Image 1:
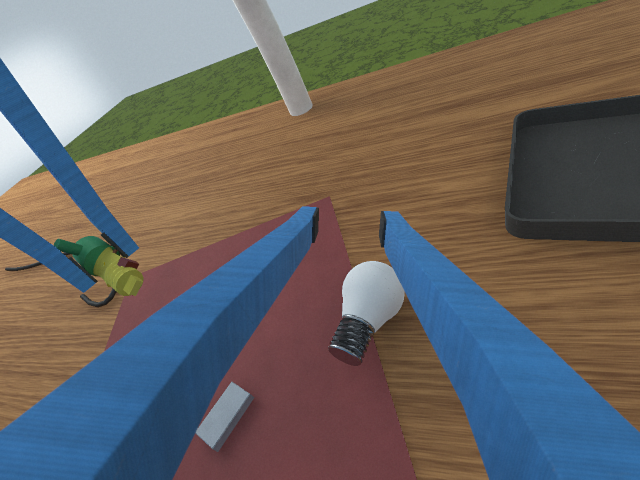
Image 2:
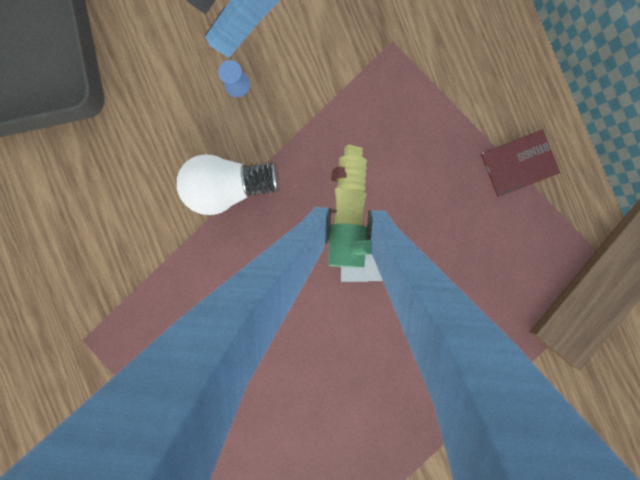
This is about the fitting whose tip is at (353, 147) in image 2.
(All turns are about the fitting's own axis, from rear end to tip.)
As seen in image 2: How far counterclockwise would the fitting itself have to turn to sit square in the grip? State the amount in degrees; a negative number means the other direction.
+27.0
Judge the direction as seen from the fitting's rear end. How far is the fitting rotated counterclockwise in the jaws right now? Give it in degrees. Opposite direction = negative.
-27.0
